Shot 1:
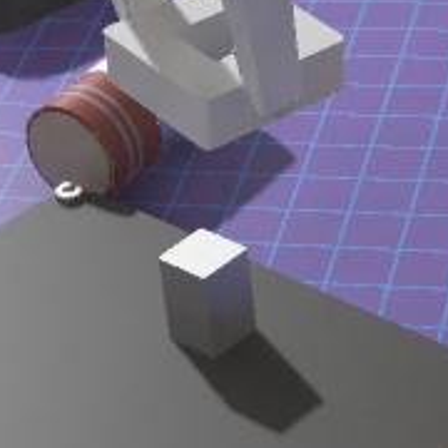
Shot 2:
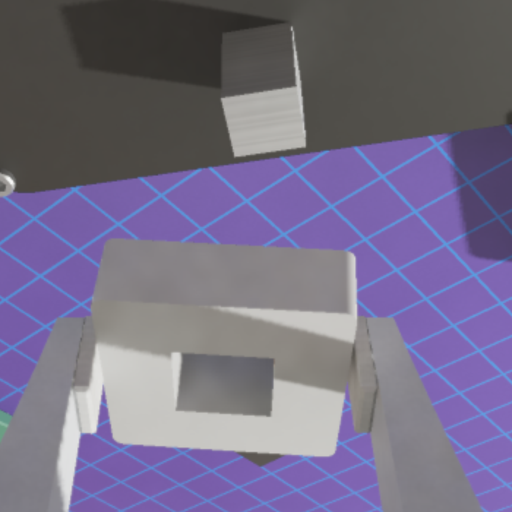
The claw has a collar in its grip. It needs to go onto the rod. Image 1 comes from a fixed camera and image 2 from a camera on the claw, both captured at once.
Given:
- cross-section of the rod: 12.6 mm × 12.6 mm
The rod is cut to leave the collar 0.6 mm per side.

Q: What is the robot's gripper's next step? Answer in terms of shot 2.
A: Swing the collar's rear end 4 degrees to the right, pivoting on its leading end. Roll it 11 degrees anticlockwise, as seen from its rear end. Move the collar 6.1 mm to the right and 6.4 mm nearer to the camera. Then push it straight on.

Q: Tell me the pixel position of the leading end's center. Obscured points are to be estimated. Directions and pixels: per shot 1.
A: [225, 83]

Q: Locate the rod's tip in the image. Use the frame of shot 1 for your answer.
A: [202, 252]

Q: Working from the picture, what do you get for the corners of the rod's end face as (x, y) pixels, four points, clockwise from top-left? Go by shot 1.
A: [158, 257], [201, 228], [246, 248], [203, 278]

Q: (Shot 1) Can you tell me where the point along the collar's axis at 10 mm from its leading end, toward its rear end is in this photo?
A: [222, 39]

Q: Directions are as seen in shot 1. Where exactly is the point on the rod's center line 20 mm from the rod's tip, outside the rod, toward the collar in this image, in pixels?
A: [191, 168]

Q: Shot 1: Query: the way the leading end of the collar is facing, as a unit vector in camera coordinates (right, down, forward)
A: [0.06, 0.85, 0.52]

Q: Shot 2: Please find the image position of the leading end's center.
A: [228, 323]

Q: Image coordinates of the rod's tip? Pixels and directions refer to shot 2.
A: [264, 123]

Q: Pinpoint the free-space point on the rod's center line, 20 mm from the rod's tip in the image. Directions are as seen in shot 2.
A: [267, 202]

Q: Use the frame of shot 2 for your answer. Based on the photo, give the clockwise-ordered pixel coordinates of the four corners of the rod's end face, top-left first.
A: [221, 98], [296, 86], [306, 146], [234, 156]

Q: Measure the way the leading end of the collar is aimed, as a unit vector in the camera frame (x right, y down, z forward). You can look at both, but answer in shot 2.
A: [0.07, -0.75, 0.66]

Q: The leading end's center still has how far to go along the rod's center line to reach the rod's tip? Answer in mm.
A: 39.0 mm

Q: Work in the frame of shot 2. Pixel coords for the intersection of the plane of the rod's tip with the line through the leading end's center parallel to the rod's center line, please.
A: [229, 153]

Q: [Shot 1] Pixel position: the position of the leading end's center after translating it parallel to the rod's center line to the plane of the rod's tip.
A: [246, 251]

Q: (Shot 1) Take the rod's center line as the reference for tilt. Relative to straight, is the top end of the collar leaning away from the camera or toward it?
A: It leans 3 degrees toward the camera.

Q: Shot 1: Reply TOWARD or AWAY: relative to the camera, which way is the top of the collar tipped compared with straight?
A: TOWARD
